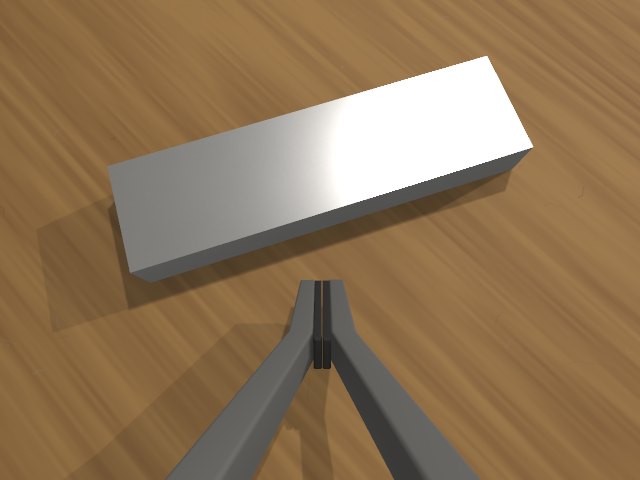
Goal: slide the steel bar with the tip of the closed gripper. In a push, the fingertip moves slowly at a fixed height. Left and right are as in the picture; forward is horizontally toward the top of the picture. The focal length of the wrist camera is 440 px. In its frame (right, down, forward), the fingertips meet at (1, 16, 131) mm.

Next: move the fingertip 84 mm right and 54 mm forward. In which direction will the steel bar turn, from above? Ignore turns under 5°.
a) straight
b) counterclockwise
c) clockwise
a

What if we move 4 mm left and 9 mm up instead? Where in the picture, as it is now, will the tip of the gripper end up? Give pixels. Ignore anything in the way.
(307, 288)

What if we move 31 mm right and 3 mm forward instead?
(425, 284)
